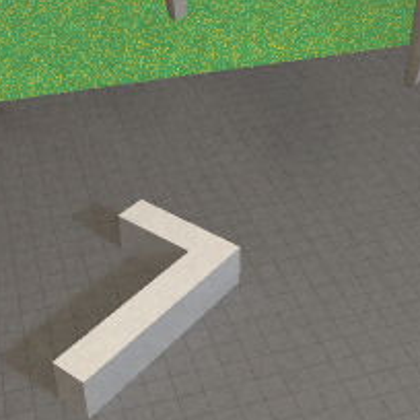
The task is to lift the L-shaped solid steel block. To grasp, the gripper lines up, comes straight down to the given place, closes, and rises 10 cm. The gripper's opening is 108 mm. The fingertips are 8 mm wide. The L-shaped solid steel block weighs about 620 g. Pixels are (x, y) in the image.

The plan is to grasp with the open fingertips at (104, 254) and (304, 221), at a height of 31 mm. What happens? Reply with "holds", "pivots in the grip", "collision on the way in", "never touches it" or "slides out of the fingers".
never touches it
